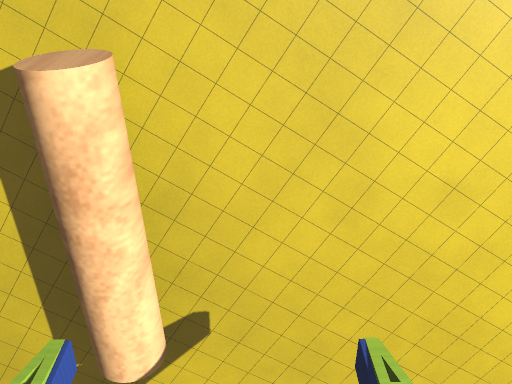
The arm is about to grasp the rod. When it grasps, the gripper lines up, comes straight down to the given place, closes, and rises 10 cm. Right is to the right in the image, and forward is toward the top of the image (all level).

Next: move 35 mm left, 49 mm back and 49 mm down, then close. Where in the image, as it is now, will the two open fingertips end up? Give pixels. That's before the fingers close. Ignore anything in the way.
[48, 352] and [245, 351]

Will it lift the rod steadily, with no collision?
No.
